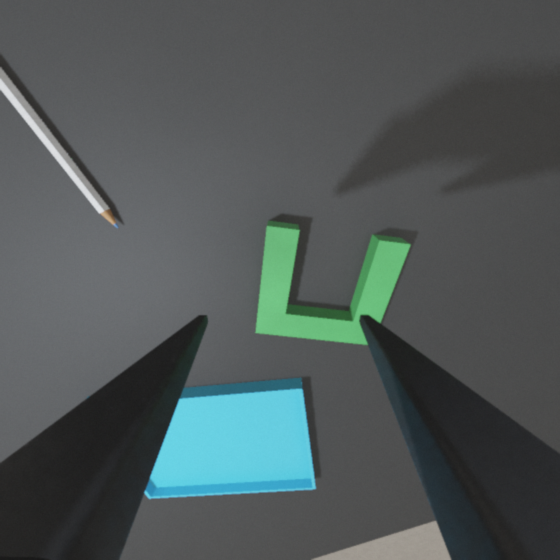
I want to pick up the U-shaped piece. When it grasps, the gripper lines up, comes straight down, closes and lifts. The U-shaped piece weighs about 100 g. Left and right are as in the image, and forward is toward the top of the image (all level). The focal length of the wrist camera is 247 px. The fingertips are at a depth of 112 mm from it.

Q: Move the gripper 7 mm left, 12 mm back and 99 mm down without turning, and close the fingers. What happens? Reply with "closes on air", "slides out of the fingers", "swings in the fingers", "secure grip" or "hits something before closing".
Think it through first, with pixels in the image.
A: Open fingertips: (233, 259) and (316, 258)
Their height above the table: 11 mm
Way in: clear.
The fingers overlap it by 6 mm from their tips.
Width at the pads: 25 mm
Once gripped, the pads press on it about 5° from head-on.
Weight: about 100 g
Center of mass: (322, 296), 55 mm horizontally from the middle of where it's gripped
The pads can hold that.
Answer: secure grip

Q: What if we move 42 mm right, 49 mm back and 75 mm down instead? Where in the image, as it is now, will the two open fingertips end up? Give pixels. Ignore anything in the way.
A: (291, 313) and (376, 312)

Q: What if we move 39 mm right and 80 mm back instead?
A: (290, 427) and (405, 427)

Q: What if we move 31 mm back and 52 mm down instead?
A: (233, 310) and (332, 310)

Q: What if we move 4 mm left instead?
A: (197, 318) and (349, 318)
